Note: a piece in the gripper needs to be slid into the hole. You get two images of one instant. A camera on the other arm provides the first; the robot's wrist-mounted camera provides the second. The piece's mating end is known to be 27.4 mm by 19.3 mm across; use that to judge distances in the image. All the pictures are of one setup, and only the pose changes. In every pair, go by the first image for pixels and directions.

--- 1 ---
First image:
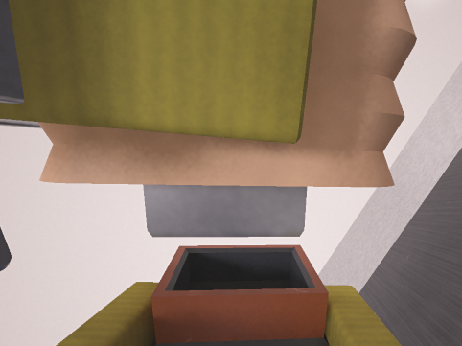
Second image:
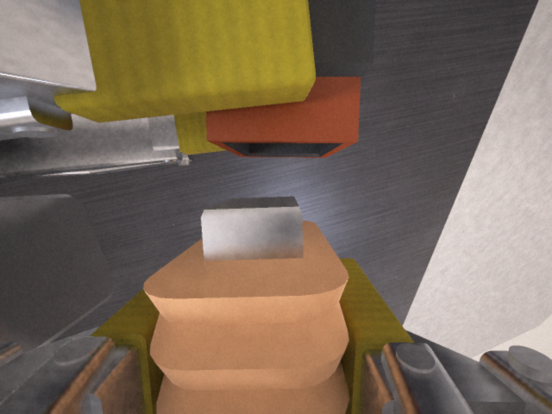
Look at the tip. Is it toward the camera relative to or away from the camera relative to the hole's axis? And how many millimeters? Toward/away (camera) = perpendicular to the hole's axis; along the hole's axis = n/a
Toward, 5.8 mm
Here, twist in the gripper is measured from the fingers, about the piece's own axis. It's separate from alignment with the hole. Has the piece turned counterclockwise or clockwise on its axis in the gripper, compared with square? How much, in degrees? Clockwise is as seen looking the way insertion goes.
0 degrees
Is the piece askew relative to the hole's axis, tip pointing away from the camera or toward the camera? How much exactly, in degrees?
Toward, 3 degrees
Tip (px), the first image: (229, 224)

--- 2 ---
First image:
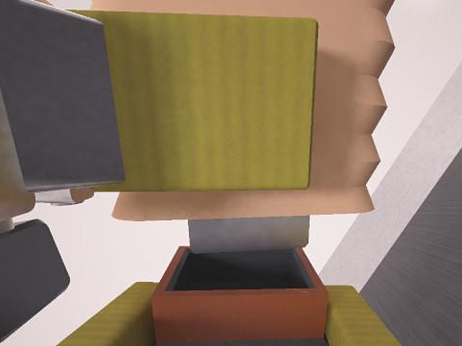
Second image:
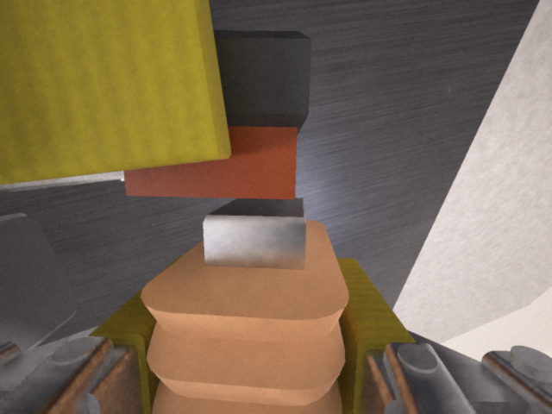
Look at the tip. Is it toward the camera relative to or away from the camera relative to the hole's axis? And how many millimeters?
Away, 7.2 mm
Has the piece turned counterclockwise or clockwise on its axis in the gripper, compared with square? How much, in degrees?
Counterclockwise, 4 degrees
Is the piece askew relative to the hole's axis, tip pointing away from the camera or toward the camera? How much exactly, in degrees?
Toward, 1 degree
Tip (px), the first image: (247, 237)

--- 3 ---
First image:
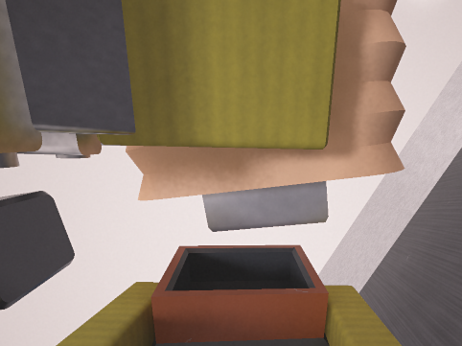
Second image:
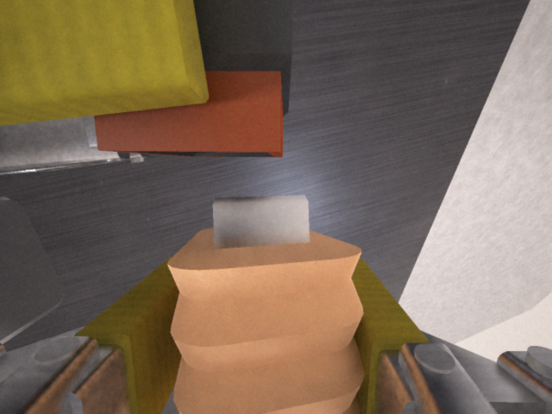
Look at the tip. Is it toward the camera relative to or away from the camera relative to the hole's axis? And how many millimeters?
Away, 7.3 mm
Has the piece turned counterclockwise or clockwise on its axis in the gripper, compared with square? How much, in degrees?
Clockwise, 13 degrees
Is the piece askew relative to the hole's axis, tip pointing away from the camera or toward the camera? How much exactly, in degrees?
Toward, 2 degrees
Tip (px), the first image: (271, 217)

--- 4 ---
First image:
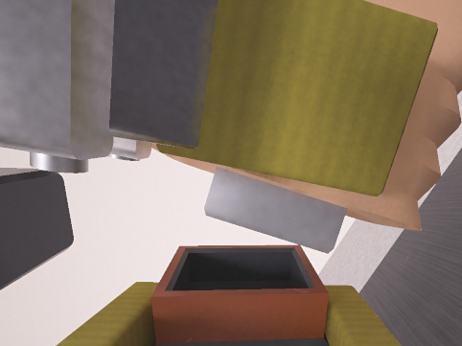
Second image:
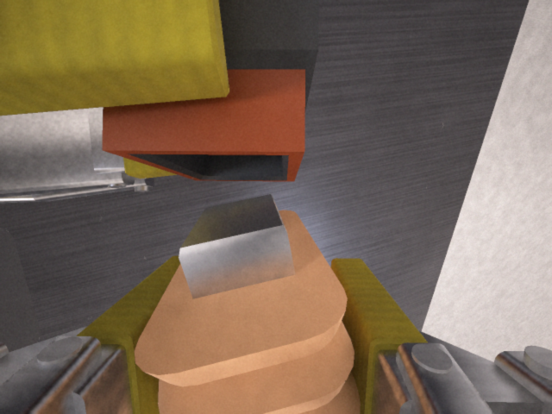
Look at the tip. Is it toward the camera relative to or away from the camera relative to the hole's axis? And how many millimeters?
Away, 0.3 mm
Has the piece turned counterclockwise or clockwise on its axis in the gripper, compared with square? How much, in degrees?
Clockwise, 8 degrees
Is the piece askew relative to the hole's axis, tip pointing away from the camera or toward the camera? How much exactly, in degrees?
Toward, 13 degrees
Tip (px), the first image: (266, 230)

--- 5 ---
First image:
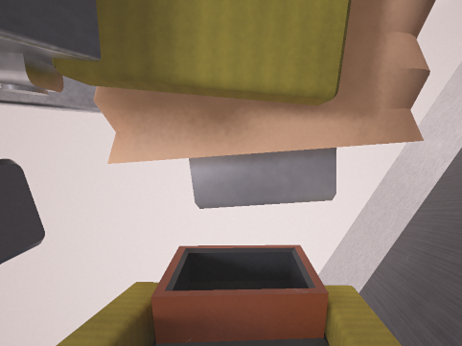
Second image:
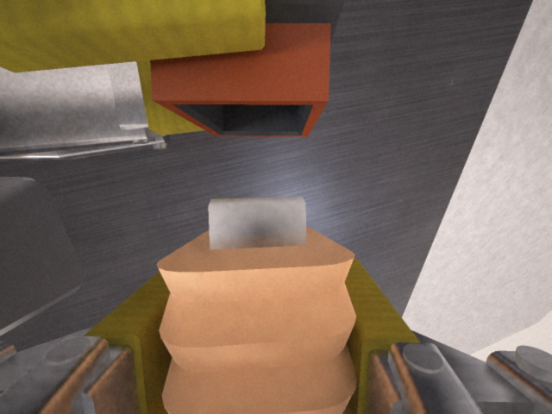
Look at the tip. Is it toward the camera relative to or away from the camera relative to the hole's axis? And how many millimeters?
Away, 0.5 mm
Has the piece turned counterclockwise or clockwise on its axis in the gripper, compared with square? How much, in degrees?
Clockwise, 6 degrees
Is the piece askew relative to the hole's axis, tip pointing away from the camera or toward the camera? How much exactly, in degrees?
Toward, 2 degrees
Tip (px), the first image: (265, 196)
